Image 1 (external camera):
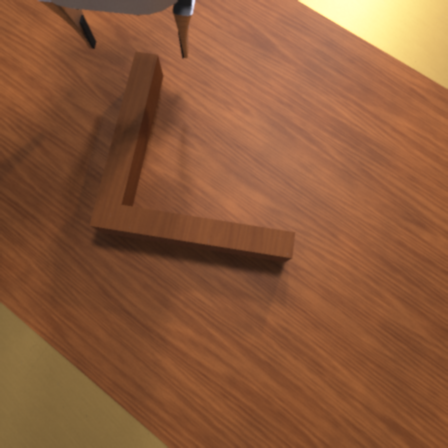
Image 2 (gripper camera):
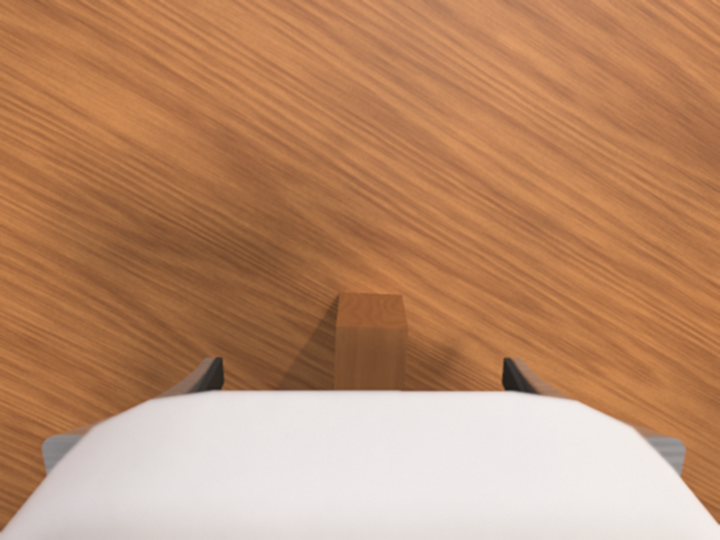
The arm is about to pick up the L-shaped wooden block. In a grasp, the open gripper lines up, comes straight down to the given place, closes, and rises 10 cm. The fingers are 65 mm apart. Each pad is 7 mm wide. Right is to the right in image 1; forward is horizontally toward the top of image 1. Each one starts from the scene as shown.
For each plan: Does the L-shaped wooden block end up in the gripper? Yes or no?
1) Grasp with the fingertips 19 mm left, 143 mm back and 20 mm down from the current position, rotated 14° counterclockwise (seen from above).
No
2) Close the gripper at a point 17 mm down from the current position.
Yes
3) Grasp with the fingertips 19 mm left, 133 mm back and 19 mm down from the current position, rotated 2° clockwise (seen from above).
No
